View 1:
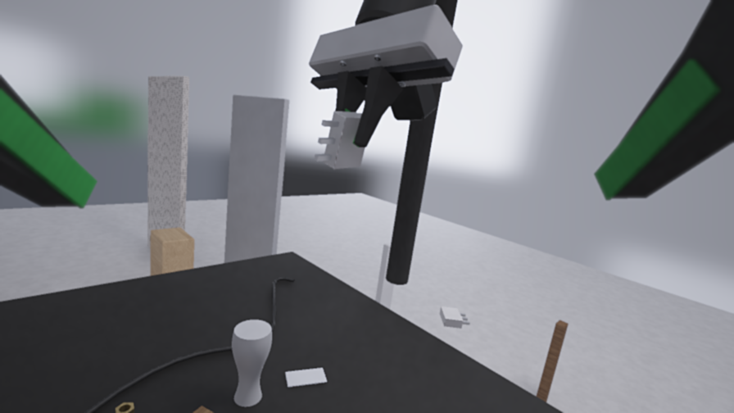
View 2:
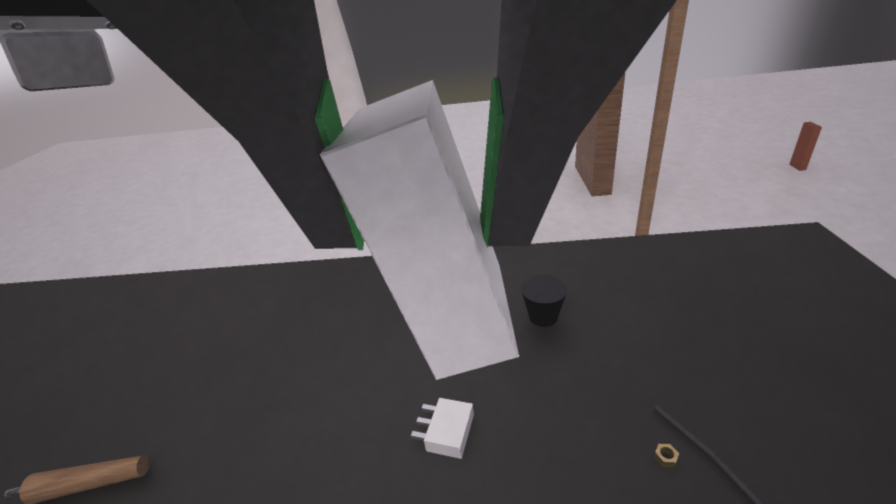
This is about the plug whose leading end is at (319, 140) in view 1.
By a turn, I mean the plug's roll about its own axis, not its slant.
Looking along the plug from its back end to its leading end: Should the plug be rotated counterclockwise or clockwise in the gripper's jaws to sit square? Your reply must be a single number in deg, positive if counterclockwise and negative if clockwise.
-19

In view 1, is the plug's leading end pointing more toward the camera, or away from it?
Toward

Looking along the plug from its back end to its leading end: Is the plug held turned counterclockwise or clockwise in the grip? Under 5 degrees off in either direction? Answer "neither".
Counterclockwise

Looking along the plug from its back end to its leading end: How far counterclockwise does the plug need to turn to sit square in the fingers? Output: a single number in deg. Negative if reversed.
-19
